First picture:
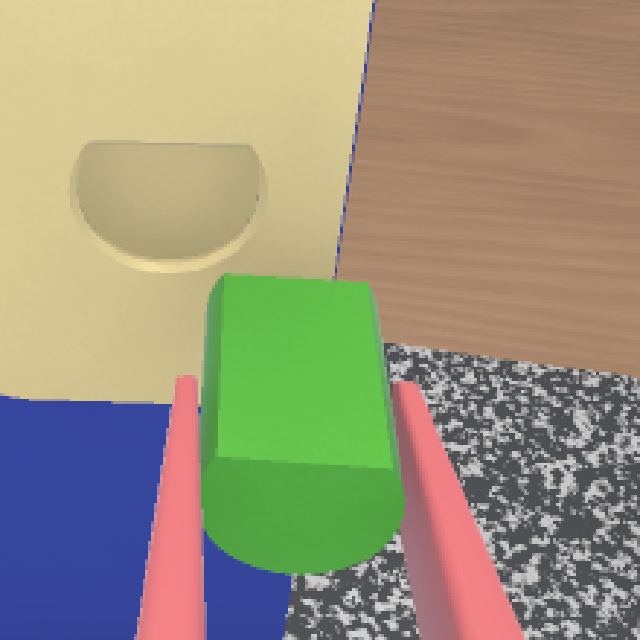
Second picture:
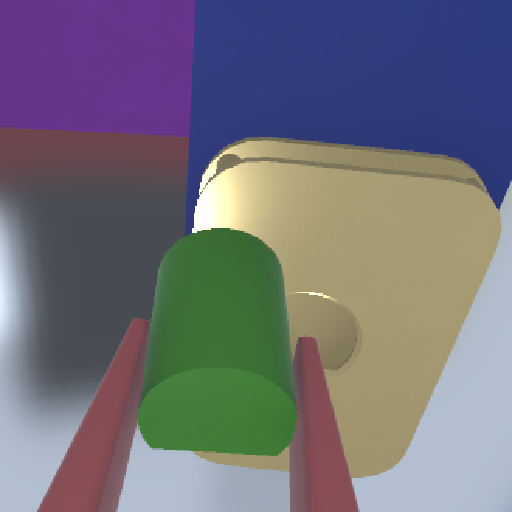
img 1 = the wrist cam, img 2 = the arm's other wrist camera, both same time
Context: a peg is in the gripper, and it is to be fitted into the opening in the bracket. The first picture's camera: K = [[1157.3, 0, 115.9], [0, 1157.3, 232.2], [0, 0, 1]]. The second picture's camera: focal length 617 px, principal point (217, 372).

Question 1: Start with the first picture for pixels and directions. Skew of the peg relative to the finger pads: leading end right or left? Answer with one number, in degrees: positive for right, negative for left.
4

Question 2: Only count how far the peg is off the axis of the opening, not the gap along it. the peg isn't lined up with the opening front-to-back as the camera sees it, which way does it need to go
forward, toward the camera

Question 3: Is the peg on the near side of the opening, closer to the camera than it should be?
No

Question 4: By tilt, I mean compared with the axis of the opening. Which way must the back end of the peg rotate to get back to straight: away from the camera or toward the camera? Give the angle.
Away from the camera, 2°

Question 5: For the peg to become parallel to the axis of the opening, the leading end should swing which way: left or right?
Left

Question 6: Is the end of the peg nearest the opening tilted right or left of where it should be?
right
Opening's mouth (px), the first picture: (167, 194)
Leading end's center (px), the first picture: (291, 317)
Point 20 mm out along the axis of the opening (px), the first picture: (165, 289)
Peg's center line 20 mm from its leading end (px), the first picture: (295, 417)
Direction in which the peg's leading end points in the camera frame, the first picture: [0.10, -0.56, 0.83]
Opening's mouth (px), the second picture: (298, 343)
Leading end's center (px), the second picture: (220, 282)
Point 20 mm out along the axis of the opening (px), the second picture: (301, 412)
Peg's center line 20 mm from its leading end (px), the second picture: (219, 356)
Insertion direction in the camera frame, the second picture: [0.07, -0.67, 0.73]
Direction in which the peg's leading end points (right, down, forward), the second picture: [0.02, -0.71, 0.71]
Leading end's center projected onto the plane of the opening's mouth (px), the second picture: (222, 268)
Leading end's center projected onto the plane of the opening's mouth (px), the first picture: (288, 295)
